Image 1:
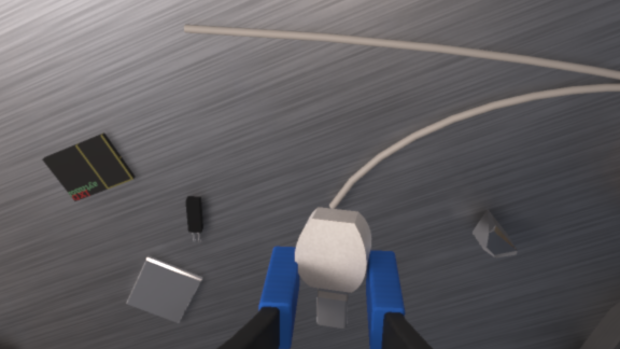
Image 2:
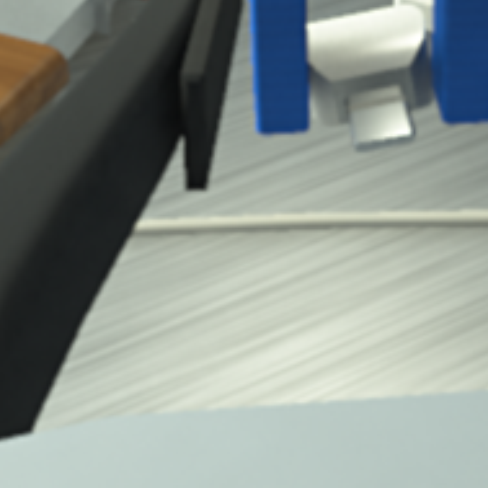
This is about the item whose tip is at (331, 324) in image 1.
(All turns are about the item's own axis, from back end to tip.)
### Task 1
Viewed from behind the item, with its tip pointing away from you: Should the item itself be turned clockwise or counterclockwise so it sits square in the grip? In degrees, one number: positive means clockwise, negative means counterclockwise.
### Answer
-9.5

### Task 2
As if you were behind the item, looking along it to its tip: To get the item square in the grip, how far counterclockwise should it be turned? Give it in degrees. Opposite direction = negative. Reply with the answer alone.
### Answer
9.5

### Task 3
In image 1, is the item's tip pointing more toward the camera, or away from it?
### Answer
away

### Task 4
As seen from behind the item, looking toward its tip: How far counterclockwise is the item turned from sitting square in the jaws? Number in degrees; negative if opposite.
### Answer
-9.5
